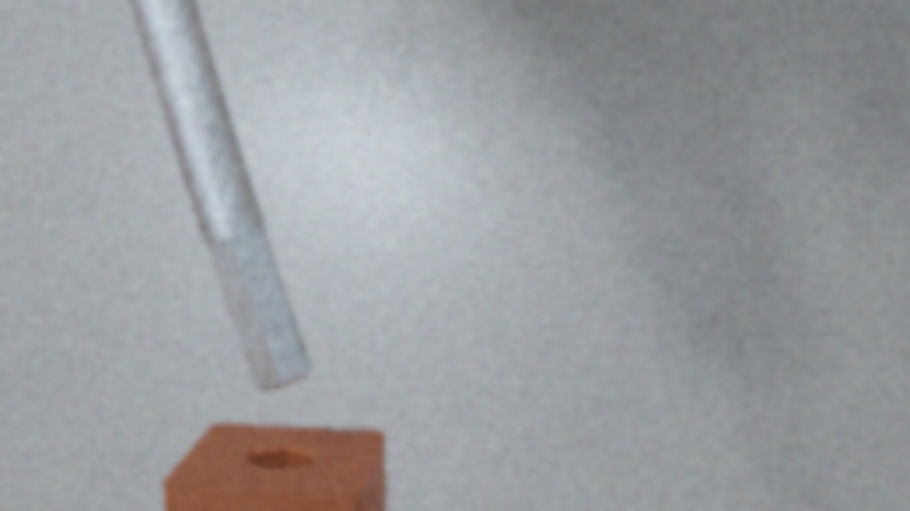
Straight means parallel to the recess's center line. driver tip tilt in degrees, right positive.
17
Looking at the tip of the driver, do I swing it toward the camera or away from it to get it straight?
Away
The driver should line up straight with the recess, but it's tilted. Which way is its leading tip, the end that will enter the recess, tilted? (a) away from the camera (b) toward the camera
b
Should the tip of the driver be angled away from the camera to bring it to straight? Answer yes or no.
yes
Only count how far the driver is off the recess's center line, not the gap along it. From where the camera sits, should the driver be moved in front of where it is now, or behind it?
in front
